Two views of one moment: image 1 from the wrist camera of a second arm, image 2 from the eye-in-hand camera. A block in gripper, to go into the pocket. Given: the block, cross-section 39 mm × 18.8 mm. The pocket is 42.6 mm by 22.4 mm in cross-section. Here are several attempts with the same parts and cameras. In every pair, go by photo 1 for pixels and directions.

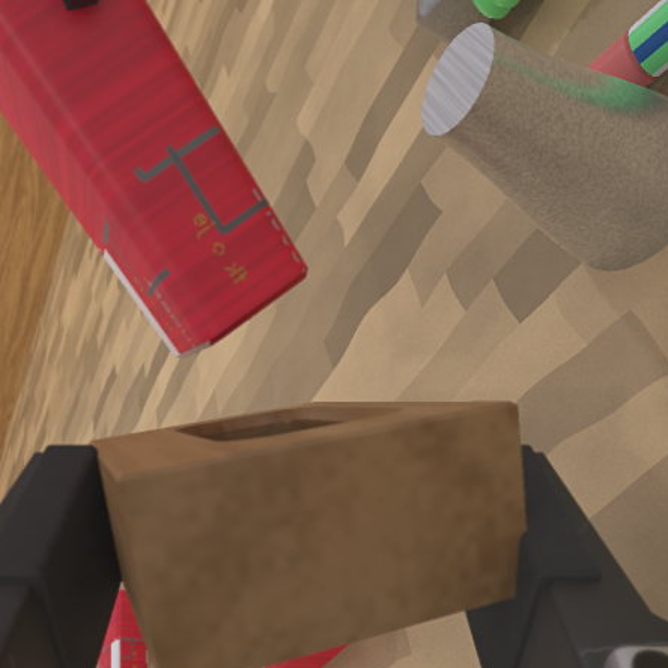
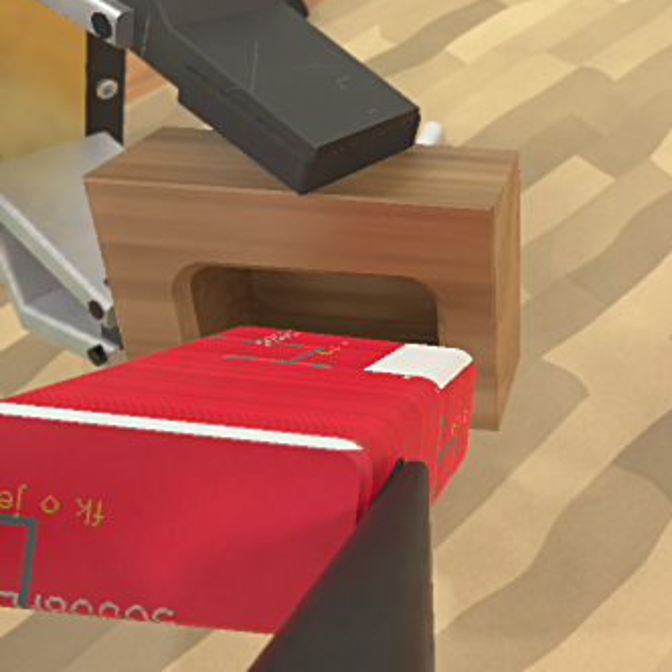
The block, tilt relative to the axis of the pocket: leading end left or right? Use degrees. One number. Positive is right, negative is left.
25.5
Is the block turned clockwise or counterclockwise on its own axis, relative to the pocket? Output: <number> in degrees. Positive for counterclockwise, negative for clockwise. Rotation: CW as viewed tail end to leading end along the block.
-2.4
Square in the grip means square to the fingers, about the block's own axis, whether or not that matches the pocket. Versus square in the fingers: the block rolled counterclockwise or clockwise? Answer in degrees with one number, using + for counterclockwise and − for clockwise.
-6.6
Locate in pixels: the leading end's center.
[235, 323]

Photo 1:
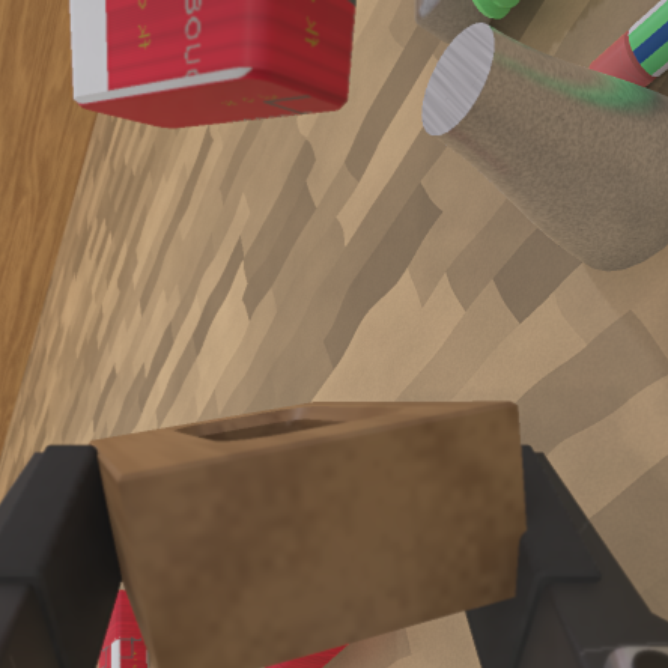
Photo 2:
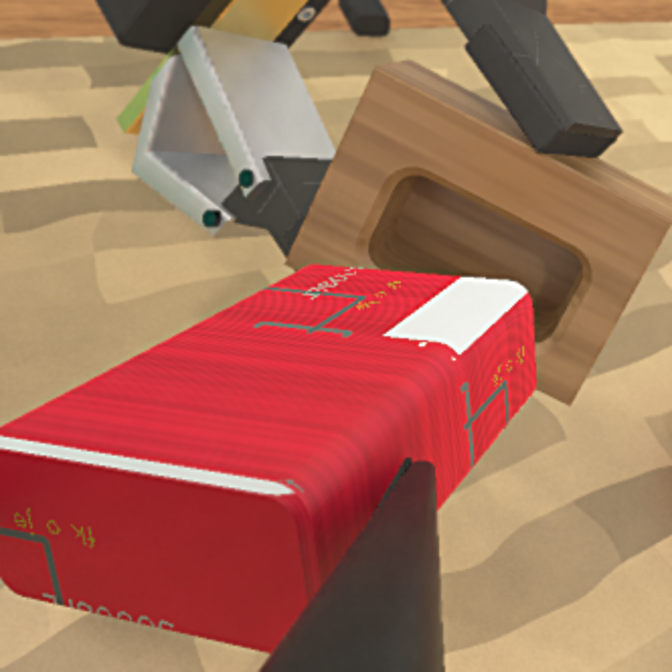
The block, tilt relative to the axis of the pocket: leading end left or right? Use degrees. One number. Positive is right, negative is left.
-12.1
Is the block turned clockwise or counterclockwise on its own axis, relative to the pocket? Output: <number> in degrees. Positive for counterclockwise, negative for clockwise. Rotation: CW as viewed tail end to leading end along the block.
28.6
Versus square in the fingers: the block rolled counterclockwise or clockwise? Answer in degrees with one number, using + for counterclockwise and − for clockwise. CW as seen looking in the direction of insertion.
0.4
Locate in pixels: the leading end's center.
[203, 108]

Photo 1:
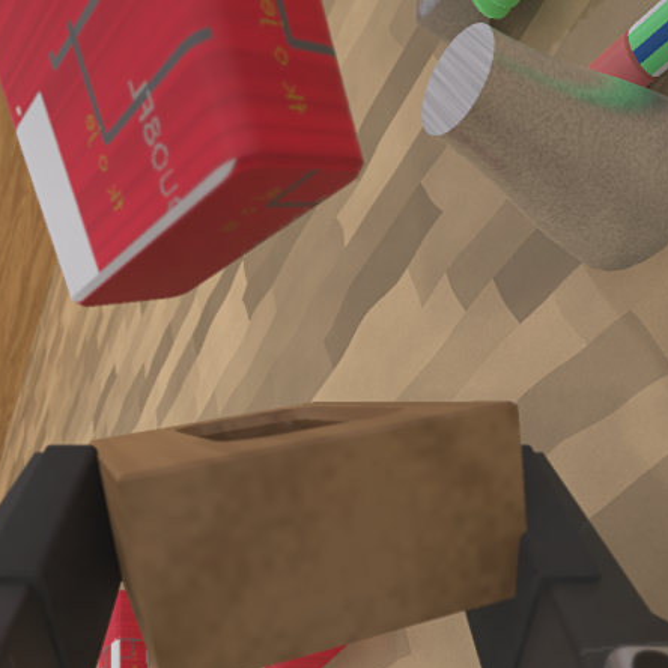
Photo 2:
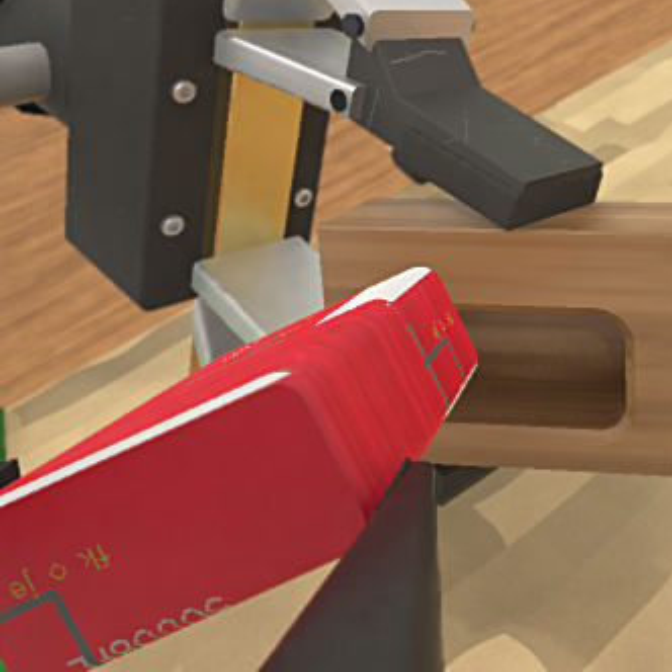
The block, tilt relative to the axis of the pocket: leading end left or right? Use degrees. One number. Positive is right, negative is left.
7.7
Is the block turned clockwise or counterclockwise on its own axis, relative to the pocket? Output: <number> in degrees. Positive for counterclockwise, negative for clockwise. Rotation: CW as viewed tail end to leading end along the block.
24.3
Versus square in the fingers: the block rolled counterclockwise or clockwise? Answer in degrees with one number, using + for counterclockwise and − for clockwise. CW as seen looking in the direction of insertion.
24.1
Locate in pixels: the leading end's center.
[204, 247]

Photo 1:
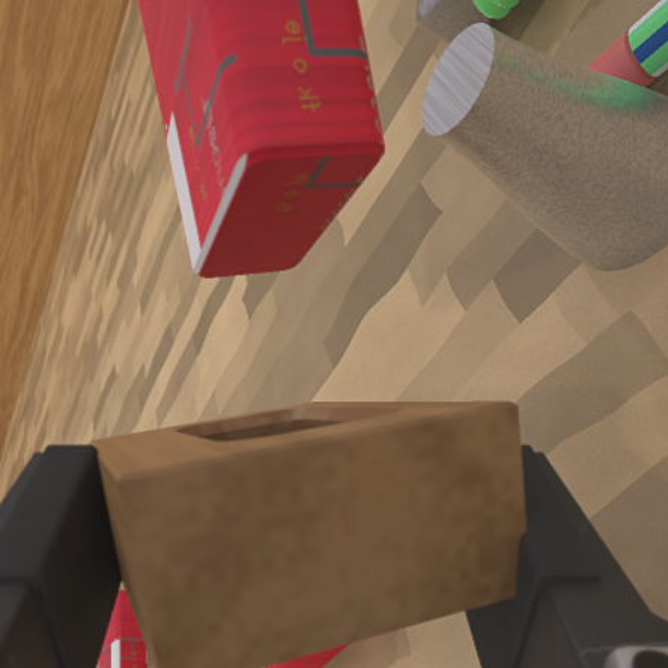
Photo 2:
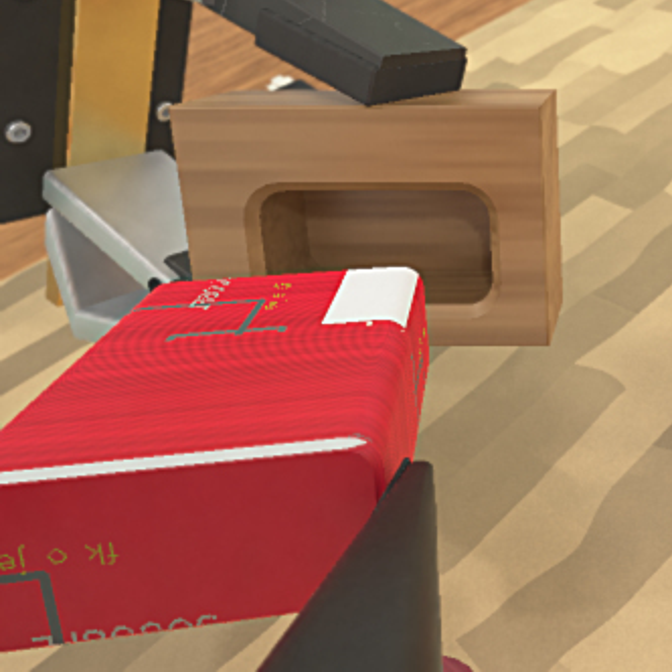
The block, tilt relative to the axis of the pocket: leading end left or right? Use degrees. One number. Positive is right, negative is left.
2.8
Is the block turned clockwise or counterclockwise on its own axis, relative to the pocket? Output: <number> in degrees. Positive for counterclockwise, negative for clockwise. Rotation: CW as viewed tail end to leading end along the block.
0.3
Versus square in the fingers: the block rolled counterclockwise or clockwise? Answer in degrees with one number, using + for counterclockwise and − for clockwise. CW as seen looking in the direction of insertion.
-0.1
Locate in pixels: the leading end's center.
[276, 226]

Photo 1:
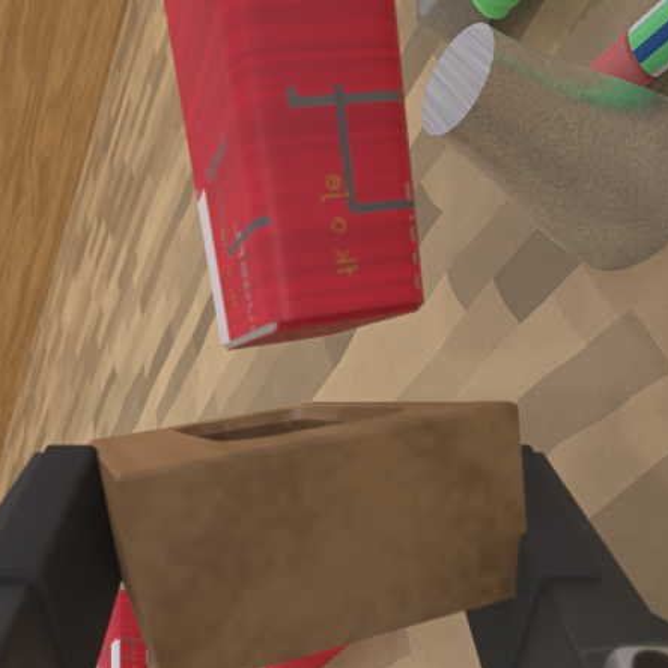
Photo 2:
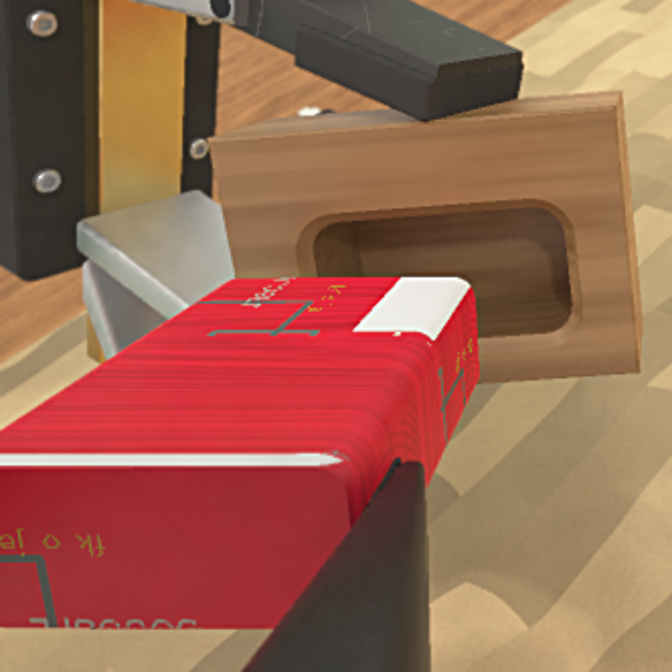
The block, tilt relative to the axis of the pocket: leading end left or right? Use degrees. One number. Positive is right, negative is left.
0.0
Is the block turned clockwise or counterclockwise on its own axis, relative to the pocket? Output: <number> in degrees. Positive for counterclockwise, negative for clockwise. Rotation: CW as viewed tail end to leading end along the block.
-4.1
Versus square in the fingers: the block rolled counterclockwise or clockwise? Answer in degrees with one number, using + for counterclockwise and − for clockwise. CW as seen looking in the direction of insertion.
0.0
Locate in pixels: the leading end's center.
[308, 333]

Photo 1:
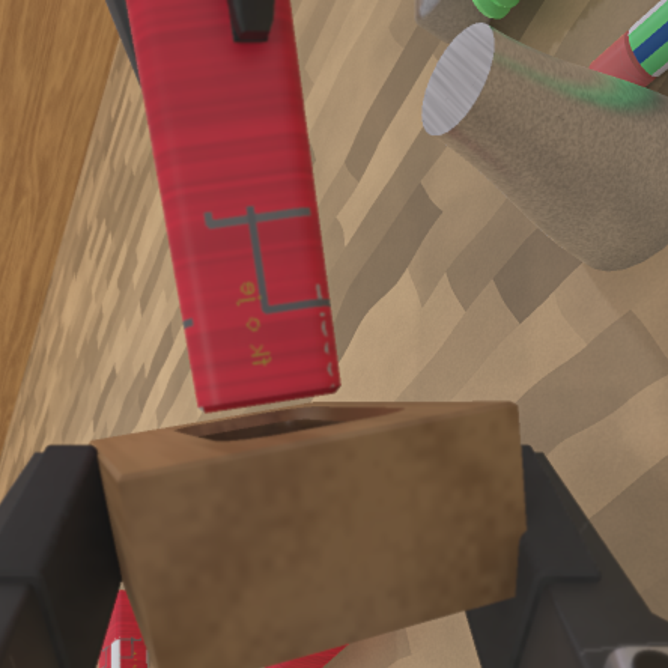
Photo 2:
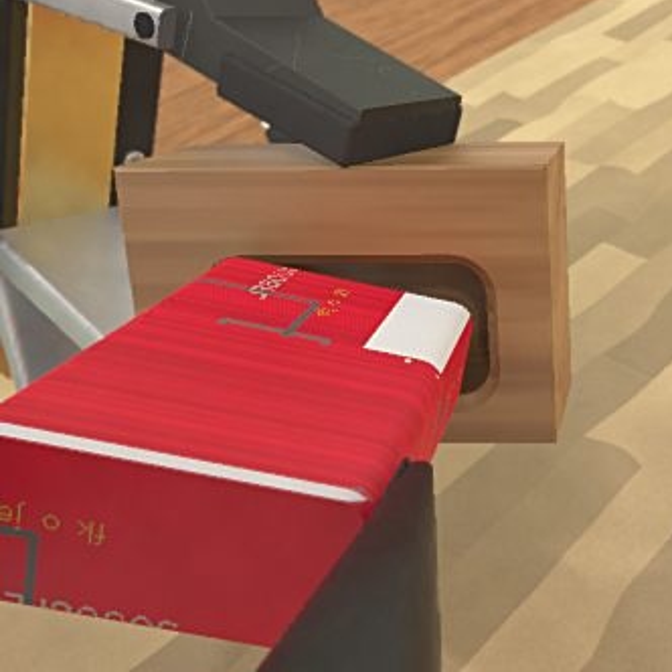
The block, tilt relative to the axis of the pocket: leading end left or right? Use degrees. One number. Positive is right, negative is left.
-0.1
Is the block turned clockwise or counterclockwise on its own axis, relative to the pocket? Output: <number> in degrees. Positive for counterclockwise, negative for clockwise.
-13.8
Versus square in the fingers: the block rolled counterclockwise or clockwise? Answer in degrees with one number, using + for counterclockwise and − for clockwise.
-13.9
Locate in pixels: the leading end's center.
[265, 403]
